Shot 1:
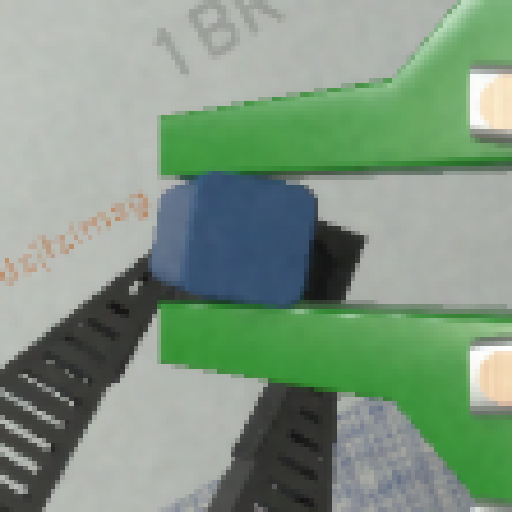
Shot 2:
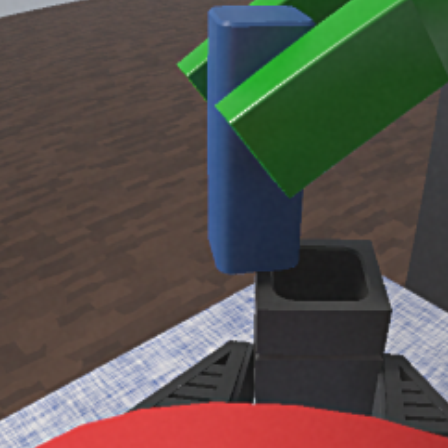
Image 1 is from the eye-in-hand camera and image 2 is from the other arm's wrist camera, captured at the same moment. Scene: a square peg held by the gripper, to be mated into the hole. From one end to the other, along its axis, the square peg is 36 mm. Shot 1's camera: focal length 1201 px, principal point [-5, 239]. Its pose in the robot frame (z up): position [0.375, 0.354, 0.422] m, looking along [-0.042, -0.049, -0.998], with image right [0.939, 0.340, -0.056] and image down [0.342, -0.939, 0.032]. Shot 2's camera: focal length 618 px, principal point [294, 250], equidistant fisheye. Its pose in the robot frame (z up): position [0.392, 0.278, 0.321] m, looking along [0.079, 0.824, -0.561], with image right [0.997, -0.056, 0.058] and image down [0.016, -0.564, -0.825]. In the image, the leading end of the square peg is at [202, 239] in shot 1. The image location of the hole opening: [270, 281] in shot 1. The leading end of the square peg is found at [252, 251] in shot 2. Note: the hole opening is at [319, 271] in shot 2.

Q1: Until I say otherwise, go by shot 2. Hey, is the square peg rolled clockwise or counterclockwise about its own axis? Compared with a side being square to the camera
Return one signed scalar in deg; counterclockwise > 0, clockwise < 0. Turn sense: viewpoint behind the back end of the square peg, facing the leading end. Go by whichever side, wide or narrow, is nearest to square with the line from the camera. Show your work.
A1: Across its leading end, its midline runs from [215, 254] to [288, 247]
Square to the camera, that would run from [214, 250] to [289, 252]
So it's rolled about 12° counterclockwise
Answer: +12

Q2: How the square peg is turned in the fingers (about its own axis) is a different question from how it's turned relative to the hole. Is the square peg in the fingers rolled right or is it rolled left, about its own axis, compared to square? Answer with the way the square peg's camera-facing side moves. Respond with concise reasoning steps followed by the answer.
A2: Across its leading end, its midline runs from [215, 254] to [288, 247]
Square in the fingers, that would run from [216, 257] to [286, 245]
So it's rolled about 9° left
Answer: Left

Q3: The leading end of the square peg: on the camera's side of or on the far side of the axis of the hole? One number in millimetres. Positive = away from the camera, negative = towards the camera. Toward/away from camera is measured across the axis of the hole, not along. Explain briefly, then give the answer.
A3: Leading end at [252, 251], hole at [319, 271]
Gap along the axis ≈ 2.2 mm
Pushed straight in, it lands at [252, 263]
Its miss has a component of 4.4 px away from the camera
Scale that way ≈ 3.62 px/mm
Offset = 4.4 / 3.62 = 1.2 mm
Answer: +1.2

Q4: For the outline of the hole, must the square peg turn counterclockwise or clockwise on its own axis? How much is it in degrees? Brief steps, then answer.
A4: Across its leading end, its midline runs from [215, 254] to [288, 247]
Matched to the hole, that would run from [214, 250] to [289, 251]
So it's rolled about 11° counterclockwise
Answer: Clockwise, 11 deg
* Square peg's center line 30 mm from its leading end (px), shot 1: [240, 239]
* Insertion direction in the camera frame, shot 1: [0.04, 0.00, 1.00]
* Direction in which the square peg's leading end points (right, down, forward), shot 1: [0.04, 0.00, 1.00]
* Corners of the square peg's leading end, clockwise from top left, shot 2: [209, 235], [279, 229], [298, 268], [221, 276]
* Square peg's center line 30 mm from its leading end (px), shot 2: [258, 58]
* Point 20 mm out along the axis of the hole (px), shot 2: [330, 150]
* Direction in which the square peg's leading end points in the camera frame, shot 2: [-0.06, 0.84, 0.53]
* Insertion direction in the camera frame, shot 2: [-0.06, 0.84, 0.53]
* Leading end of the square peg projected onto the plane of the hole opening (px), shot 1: [200, 239]

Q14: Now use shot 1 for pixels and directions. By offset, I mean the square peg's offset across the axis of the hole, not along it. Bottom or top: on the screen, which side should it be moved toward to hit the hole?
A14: bottom

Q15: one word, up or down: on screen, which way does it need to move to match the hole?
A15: down
